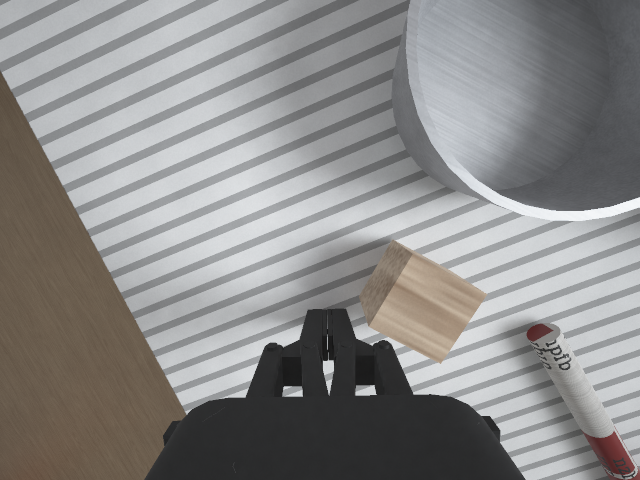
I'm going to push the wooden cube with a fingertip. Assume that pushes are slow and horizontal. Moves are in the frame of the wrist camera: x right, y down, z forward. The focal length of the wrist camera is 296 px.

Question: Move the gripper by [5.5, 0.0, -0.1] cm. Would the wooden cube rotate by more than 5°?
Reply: Yes.
